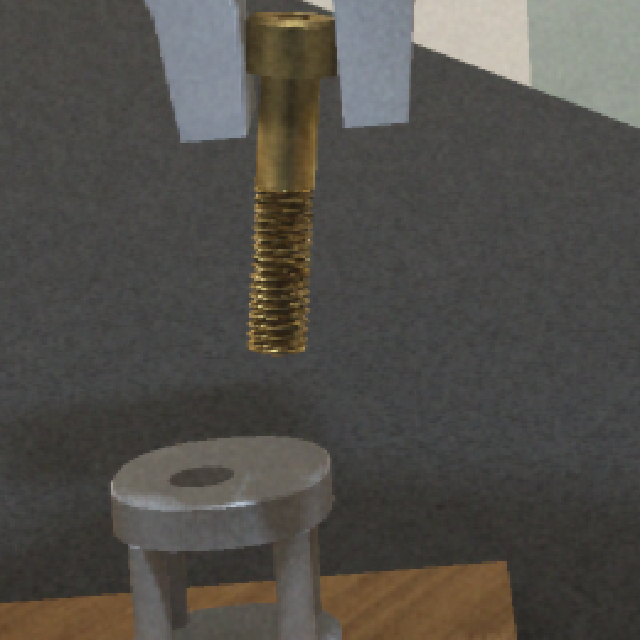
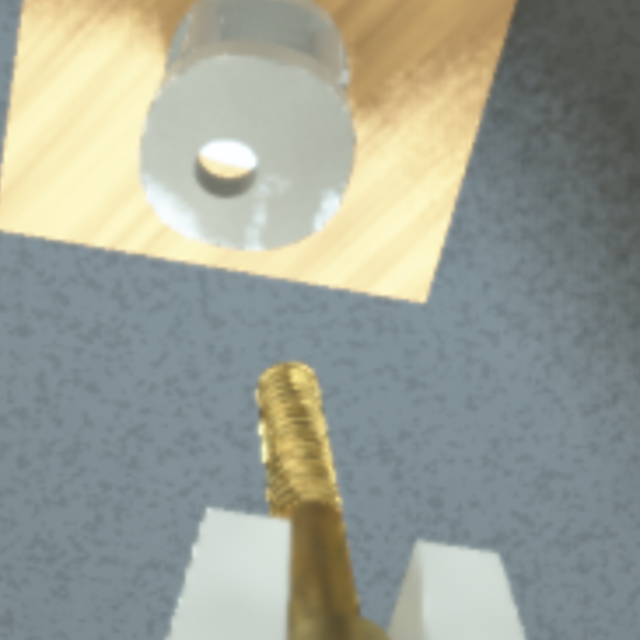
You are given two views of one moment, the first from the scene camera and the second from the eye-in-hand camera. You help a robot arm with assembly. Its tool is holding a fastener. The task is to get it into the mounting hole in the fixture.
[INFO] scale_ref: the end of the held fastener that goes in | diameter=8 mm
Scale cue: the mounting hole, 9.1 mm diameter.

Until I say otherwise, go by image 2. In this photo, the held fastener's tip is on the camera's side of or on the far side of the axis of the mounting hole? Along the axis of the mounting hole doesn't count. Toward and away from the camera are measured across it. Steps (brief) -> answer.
Image 2: leading end at (287,384), mounting hole at (225,170)
Image 1: leading end at (276,348), mounting hole at (201,476)
Let g be the gap along the axis, d the offset away from image 2's camera, and s the offset to the right in image 2
s ≈ 10.5 mm
In image 2 it looks 25.8 mm out along the axis: 0.49 g + 0.87 d - 0.07 s = 25.8
In image 1 it looks 15.4 mm out along the axis: 0.95 g - 0.3 d + 0.01 s = 15.4
Solving: g = 21.8 mm, d = 18.2 mm
Final answer: far side
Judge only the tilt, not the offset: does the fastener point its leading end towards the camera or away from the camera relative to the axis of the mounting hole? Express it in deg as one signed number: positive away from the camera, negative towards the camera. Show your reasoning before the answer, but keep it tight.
Leading end at (287,384)
30 mm back along its center line: (317,597)
If it were straight, that would be at (283,598)
The difference has a component of 0.1 px towards the camera
At about 7.51 px/mm, that's 0.1 / 7.51 = 0.0 mm
Its tail end leans asin(0.0 / 30) = 0° that way
Final answer: 0
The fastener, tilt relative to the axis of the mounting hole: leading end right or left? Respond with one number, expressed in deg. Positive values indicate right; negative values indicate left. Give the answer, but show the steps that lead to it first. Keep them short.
Leading end at (287,384)
30 mm back along its center line: (317,597)
If it were straight, that would be at (283,598)
The difference has a component of 34.7 px right
At about 10.11 px/mm, that's 34.7 / 10.11 = 3.4 mm
Its tail end leans asin(3.4 / 30) = 7° that way, so its leading end points left
Final answer: -7
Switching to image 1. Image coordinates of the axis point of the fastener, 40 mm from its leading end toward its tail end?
(292,47)
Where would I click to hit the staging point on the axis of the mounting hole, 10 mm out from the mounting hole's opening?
(196,407)
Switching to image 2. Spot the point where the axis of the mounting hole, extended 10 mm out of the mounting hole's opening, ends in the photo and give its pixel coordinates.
(220,207)
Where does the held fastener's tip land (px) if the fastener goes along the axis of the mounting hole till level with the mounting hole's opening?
(289,282)
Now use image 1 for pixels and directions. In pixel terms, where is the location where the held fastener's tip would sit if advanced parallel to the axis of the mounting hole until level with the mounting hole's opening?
(287,509)
